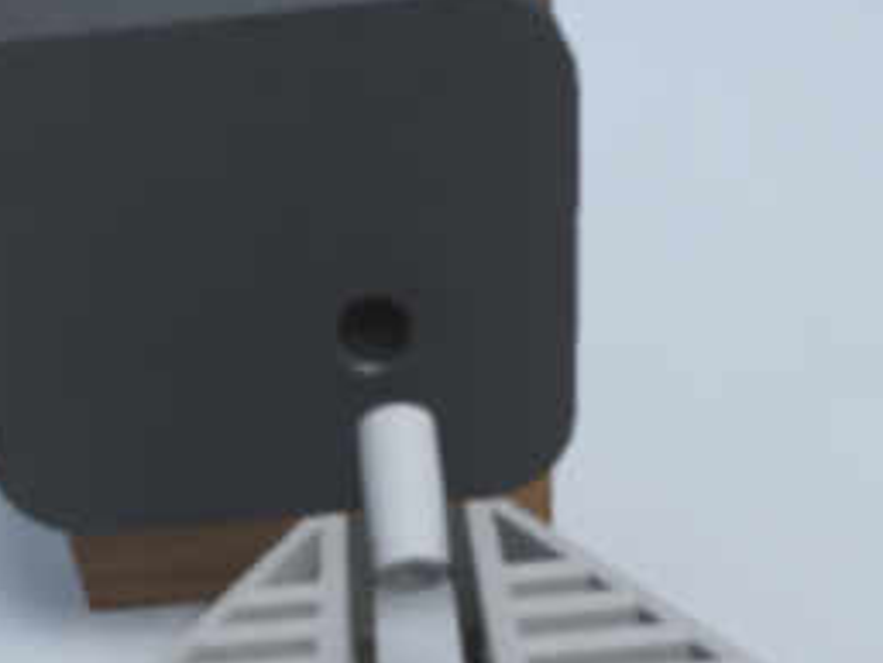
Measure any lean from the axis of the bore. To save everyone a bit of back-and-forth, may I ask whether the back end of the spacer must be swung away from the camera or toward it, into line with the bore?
Toward
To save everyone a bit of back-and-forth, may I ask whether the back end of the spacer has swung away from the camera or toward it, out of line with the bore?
Away
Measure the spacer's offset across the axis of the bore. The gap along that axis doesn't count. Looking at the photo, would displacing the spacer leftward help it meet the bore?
Yes
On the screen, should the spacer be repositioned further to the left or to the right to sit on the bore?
It should be repositioned further to the left.
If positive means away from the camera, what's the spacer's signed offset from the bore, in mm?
+3.7 mm
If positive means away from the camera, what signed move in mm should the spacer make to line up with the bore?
-3.7 mm
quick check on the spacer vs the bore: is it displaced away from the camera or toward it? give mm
away from the camera, 3.7 mm
